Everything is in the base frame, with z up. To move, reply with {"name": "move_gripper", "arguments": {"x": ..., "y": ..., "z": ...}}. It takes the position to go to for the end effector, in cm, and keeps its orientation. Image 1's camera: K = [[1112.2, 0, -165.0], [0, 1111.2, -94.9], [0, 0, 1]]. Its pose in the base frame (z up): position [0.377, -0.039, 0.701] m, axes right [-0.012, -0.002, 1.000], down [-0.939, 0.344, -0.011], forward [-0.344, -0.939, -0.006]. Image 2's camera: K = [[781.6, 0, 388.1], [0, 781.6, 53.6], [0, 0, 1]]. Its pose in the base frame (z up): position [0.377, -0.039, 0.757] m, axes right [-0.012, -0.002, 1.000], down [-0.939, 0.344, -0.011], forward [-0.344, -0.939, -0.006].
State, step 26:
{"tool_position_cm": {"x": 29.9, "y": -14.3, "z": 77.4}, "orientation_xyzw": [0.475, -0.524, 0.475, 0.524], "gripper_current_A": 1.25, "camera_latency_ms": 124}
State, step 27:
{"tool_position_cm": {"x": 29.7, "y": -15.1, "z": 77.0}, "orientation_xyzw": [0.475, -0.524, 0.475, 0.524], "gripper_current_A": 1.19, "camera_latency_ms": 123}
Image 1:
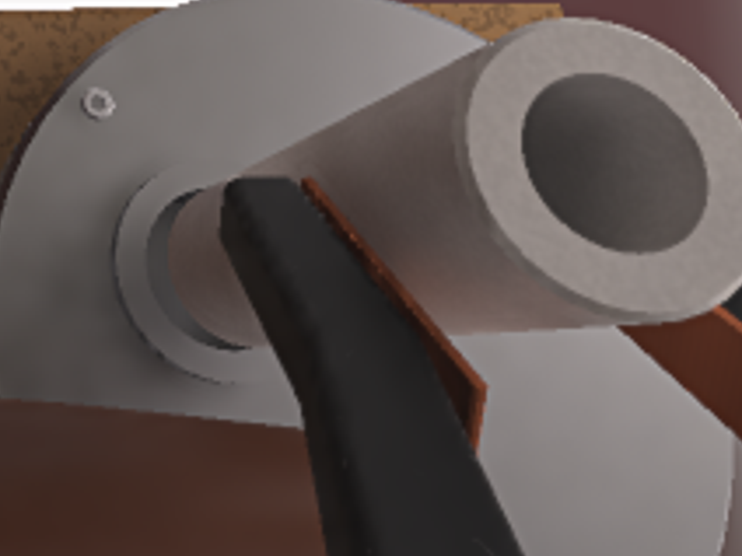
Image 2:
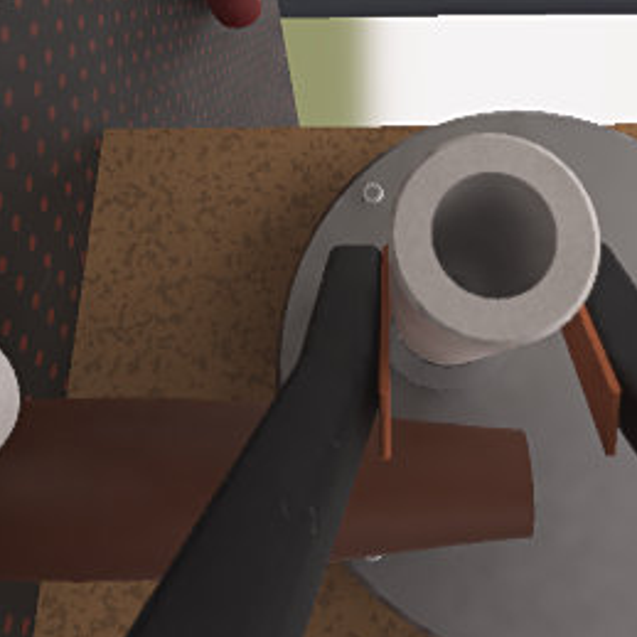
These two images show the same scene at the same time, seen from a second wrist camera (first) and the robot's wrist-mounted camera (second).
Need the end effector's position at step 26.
{"x": 29.9, "y": -14.3, "z": 77.4}
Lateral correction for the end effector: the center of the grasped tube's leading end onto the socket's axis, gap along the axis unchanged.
{"name": "move_gripper", "arguments": {"x": 29.7, "y": -15.1, "z": 77.0}}
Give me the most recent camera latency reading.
123 ms
